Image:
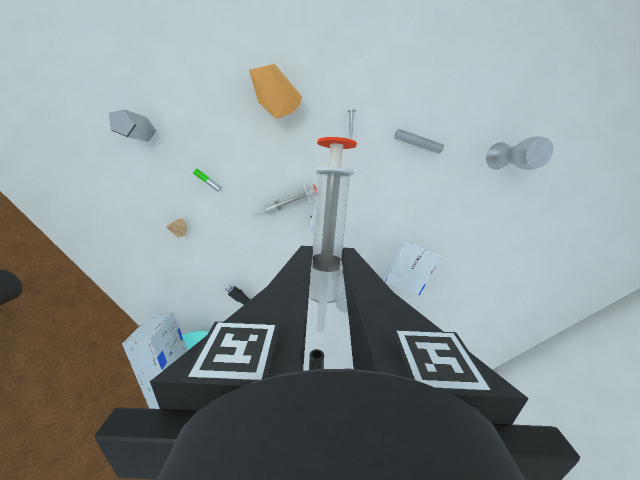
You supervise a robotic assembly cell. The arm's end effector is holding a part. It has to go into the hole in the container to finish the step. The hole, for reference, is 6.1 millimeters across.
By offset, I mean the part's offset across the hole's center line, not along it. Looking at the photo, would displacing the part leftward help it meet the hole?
Yes
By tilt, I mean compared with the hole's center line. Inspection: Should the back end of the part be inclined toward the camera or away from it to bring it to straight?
The back end should be inclined 10° toward the camera.
